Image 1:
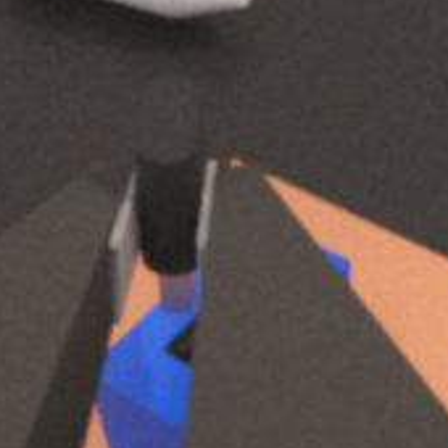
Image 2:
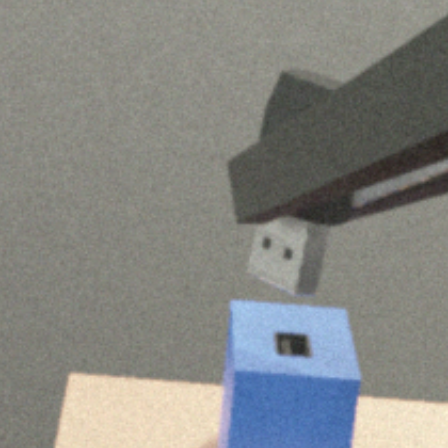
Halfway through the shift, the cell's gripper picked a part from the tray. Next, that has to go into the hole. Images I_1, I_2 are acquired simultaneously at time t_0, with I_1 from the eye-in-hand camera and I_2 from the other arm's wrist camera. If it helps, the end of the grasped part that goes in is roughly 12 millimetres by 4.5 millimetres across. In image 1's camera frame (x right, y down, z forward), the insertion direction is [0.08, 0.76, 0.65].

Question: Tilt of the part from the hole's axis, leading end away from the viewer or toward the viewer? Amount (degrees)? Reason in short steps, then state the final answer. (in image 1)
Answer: If it were straight, the part would be seen about 43° from end-on
It's seen about 39° from end-on
Its top leans 43 - 39 = 4° toward the viewer, so its leading end points away from the viewer
=> 4° away

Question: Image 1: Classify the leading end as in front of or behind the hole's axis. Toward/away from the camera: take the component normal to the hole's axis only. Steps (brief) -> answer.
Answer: Image 1: leading end at [178, 280], hole at [205, 329]
Image 2: leading end at [281, 283], hole at [292, 344]
Let g be the gap along the axis, d the offset away from image 1's camera, and s the offset to the right in image 1
s ≈ -2.7 mm
In image 1 it looks 7.5 mm out along the axis: 0.65 g + 0.76 d + 0.01 s = 7.5
In image 2 it looks 9.3 mm out along the axis: 0.96 g + 0.18 d + 0.22 s = 9.3
Solving: g = 10.1 mm, d = 1.3 mm
=> Behind

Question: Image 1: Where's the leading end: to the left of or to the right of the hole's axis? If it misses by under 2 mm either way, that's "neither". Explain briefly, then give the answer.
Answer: Leading end at [178, 280], hole at [205, 329]
Gap along the axis ≈ 10.0 mm
Pushed straight in, it lands at [186, 325]
Its miss has a component of 18.3 px to the left
Scale that way ≈ 6.85 px/mm
Offset = 18.3 / 6.85 = 2.7 mm
=> Left

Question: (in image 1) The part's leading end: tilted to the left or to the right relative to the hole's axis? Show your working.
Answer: Leading end at [178, 280]
30 mm back along its center line: [169, 129]
If it were straight, that would be at [151, 120]
The difference has a component of 16.7 px to the right
At about 8.01 px/mm, that's 16.7 / 8.01 = 2.1 mm
Its top leans asin(2.1 / 30) = 4° that way, so its leading end points to the left
=> Left

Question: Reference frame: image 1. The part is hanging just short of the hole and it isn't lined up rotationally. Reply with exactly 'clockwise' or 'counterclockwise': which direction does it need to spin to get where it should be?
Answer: clockwise

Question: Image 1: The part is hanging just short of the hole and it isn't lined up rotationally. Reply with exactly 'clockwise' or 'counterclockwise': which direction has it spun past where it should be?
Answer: counterclockwise
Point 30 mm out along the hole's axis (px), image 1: [182, 182]
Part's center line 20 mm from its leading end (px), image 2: [307, 158]
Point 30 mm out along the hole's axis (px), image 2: [313, 157]
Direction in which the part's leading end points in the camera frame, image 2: [-0.15, 0.92, 0.35]
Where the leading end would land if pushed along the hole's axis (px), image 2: [274, 344]
